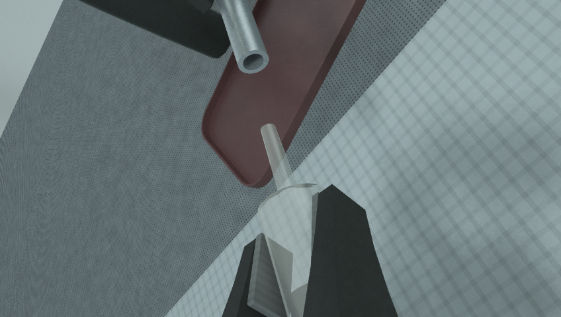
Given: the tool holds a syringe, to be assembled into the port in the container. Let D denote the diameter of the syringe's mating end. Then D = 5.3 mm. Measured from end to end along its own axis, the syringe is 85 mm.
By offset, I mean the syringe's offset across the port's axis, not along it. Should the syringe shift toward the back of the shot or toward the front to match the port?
Toward the front
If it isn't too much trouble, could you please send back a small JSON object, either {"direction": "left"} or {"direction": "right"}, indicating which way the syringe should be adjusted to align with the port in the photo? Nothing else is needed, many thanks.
{"direction": "right"}
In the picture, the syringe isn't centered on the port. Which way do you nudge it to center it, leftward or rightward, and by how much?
Rightward, 2.3 mm
